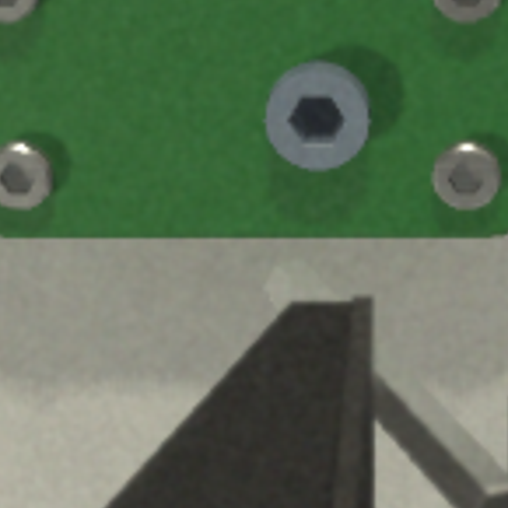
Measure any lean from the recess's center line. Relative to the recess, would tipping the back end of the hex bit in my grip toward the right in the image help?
No
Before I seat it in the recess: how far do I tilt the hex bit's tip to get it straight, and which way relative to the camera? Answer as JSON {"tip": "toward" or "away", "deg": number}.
{"tip": "toward", "deg": 5}
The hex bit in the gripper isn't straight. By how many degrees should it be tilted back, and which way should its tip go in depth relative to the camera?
5°, tip toward the camera
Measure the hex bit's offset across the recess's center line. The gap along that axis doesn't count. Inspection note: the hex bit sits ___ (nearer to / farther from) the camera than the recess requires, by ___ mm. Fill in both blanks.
Nearer to, 2 mm
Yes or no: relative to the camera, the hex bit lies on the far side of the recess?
No
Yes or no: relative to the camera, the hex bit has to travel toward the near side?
No
